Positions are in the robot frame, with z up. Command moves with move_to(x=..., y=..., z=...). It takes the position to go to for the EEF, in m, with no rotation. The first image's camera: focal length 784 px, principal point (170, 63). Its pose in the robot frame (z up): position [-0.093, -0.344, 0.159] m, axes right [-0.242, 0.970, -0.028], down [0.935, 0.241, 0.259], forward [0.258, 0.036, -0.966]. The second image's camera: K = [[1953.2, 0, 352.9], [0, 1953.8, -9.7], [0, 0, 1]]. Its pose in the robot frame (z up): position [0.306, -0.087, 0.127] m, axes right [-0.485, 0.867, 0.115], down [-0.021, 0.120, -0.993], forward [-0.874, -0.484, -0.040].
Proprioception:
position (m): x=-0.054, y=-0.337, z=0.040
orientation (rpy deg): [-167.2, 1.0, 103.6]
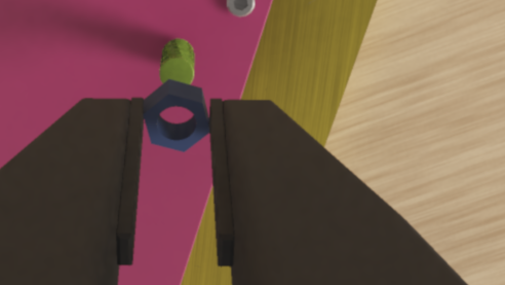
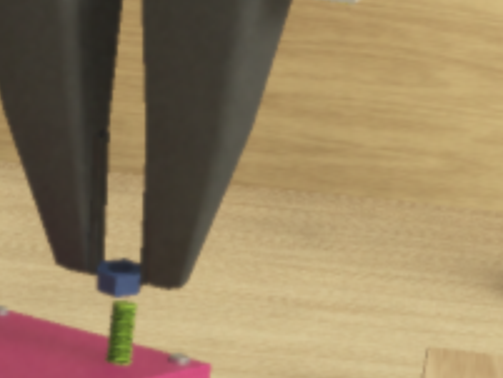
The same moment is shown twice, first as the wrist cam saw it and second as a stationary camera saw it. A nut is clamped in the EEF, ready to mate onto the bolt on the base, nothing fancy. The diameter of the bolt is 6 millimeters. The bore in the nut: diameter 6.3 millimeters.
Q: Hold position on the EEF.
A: move_to(x=-0.054, y=-0.337, z=0.040)
